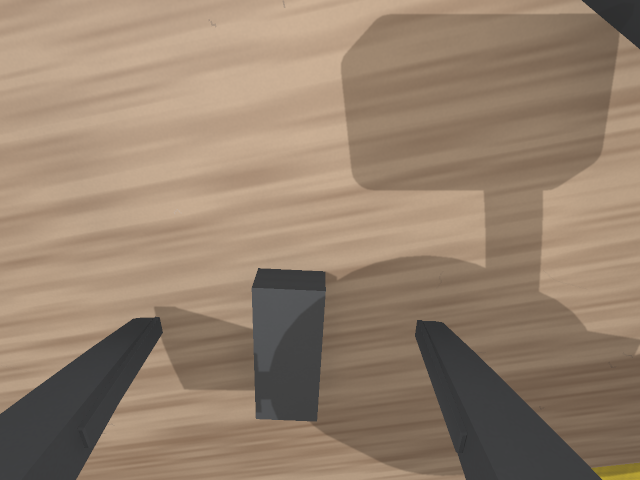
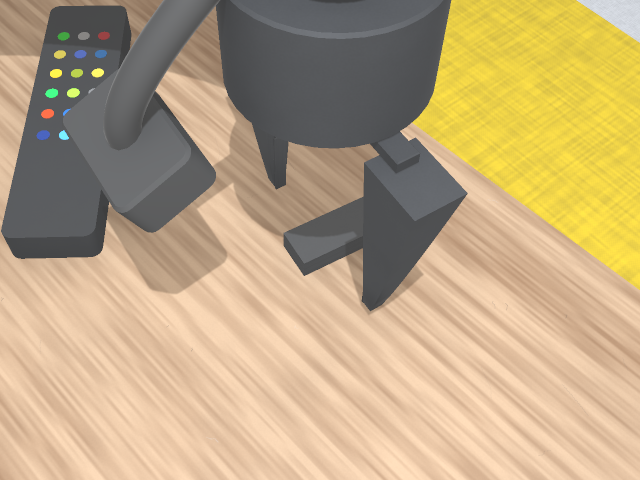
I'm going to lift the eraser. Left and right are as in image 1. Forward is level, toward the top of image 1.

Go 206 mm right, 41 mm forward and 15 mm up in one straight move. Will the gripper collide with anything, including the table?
Yes.
